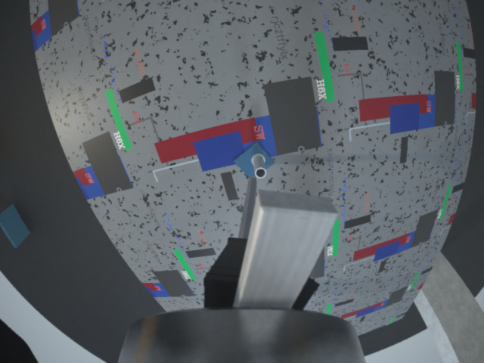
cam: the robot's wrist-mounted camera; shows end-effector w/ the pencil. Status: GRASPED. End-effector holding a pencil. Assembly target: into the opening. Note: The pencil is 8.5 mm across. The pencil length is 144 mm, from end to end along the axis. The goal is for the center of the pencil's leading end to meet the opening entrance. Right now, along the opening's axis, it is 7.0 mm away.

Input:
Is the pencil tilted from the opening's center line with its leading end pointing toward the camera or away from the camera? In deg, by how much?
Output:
Away, 6°
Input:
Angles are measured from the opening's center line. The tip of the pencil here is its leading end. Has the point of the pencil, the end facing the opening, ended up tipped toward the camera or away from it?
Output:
Away from it
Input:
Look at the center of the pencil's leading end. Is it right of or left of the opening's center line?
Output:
Left
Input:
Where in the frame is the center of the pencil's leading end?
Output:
(253, 176)
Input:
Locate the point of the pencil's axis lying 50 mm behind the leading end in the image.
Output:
(250, 197)
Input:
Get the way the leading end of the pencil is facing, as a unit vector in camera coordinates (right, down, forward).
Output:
[0.09, -0.37, 0.93]
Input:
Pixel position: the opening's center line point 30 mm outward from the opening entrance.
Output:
(263, 186)
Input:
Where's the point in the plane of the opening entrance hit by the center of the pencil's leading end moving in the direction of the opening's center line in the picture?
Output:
(253, 173)
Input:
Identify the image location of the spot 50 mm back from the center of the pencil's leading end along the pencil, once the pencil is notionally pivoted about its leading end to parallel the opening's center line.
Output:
(256, 202)
